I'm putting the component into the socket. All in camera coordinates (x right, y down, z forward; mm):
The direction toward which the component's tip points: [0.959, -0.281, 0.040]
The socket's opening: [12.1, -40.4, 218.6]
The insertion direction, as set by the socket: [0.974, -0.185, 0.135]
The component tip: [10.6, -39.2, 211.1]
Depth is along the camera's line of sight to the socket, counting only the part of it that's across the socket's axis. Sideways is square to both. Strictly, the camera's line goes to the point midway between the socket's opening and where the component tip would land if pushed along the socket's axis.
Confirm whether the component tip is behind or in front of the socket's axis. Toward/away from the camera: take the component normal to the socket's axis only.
In front

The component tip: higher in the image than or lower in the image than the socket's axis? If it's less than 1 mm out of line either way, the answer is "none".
none

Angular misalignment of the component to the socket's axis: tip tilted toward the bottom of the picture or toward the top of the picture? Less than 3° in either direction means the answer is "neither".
Up

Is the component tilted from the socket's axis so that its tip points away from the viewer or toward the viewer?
Toward
